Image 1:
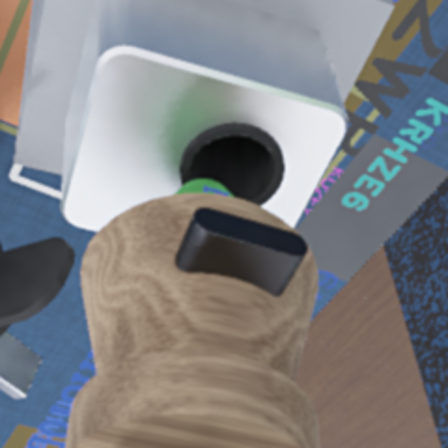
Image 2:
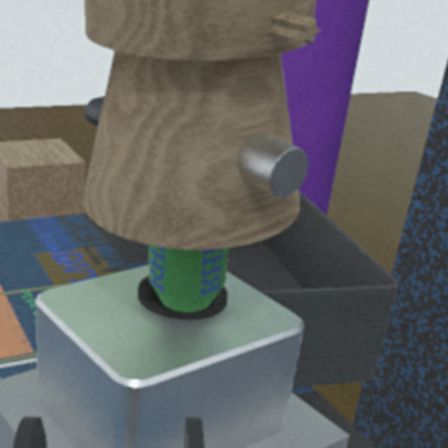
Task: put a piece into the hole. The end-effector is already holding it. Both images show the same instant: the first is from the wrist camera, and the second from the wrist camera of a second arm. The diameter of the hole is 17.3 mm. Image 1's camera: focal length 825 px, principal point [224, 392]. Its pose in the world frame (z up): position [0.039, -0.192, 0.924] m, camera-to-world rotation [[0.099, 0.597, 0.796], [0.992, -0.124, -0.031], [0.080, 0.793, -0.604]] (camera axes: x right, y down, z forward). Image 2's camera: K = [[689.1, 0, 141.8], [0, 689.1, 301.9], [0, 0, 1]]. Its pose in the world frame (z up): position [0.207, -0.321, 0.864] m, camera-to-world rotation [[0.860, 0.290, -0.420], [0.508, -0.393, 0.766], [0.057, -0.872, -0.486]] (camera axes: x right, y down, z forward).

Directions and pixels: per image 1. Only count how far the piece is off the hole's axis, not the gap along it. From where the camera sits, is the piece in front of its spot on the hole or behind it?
behind
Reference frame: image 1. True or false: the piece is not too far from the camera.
False
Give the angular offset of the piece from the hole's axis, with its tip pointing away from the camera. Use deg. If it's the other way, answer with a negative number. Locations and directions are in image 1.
+1
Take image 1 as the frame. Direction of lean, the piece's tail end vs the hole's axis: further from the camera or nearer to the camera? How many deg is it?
Nearer, 1°
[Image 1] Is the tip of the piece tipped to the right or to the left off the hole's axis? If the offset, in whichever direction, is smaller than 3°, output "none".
Right
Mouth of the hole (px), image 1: [232, 174]
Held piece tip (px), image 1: [203, 201]
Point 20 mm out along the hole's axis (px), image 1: [242, 241]
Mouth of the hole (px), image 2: [182, 290]
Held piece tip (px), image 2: [186, 297]
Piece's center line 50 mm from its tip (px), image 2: [195, 71]
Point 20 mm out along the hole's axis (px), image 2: [190, 211]
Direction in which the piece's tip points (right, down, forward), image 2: [0.00, 0.84, 0.55]
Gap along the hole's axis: 2.3 mm
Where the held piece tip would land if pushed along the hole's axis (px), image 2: [185, 306]
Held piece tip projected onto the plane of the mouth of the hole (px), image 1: [202, 194]
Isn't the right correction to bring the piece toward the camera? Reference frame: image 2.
No
